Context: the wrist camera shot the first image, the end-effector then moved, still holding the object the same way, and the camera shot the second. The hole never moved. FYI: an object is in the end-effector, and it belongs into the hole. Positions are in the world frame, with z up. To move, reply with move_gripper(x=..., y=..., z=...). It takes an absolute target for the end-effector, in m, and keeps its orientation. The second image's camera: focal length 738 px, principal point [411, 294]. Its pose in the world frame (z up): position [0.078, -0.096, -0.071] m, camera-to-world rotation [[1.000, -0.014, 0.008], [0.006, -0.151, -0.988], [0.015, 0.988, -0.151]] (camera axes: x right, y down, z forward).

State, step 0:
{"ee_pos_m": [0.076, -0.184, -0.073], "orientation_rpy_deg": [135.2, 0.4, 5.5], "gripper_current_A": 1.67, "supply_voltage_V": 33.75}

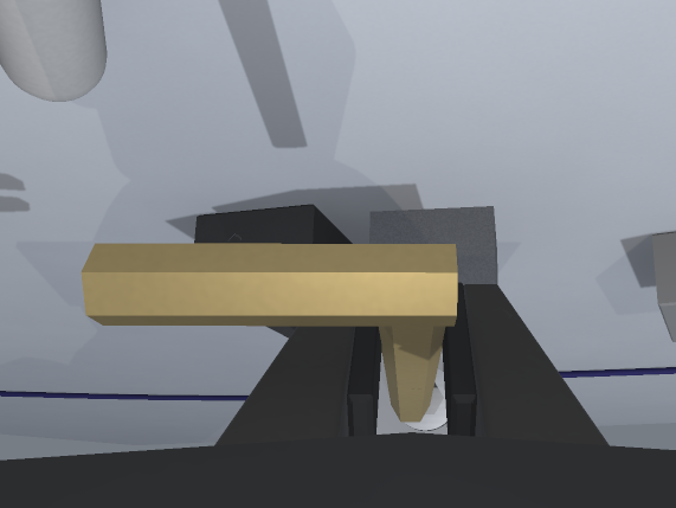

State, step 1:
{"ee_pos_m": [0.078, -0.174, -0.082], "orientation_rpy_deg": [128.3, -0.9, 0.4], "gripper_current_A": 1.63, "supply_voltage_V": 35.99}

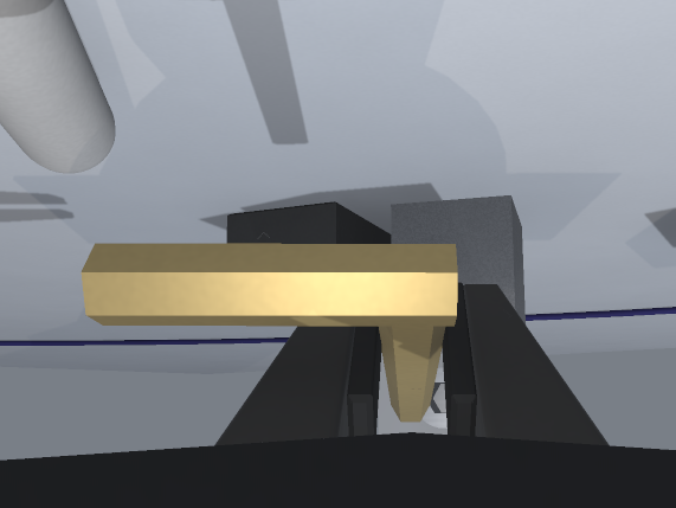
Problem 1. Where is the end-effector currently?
[0.078, -0.174, -0.082]
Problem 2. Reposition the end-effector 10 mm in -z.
move_gripper(x=0.078, y=-0.174, z=-0.092)
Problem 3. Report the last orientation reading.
[128.3, -0.9, 0.4]
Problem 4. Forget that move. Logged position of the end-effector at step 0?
[0.076, -0.184, -0.073]
